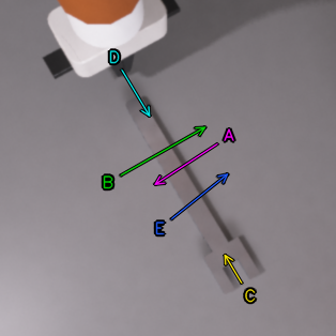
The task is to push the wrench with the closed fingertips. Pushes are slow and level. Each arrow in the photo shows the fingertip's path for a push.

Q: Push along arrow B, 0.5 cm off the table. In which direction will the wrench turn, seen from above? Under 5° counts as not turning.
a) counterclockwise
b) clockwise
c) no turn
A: b
